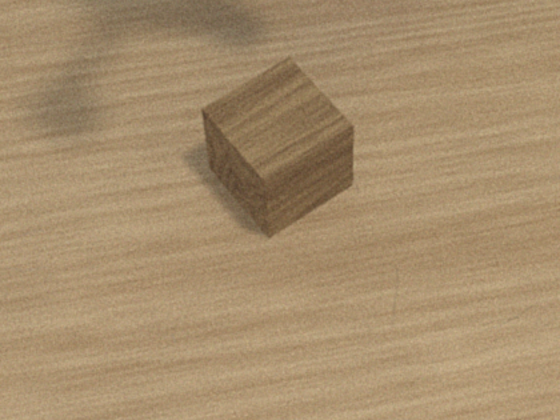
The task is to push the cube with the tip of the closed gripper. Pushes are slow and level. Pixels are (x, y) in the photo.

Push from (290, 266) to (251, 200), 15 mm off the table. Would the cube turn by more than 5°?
Yes.
